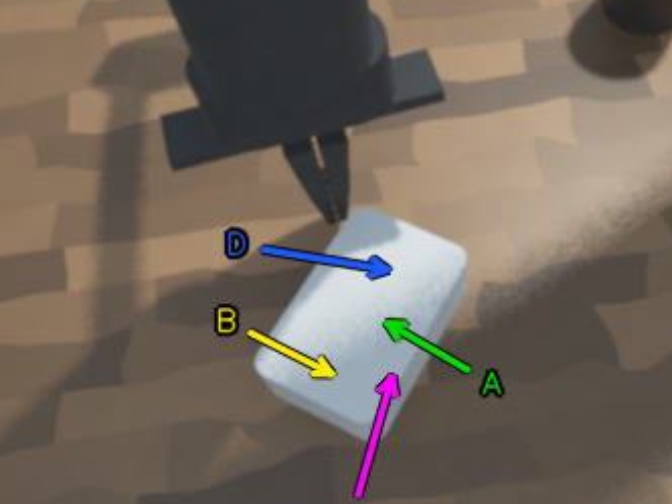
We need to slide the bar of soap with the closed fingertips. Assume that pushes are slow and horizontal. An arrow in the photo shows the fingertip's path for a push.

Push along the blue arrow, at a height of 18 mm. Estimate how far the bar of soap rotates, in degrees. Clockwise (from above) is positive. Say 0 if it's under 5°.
33
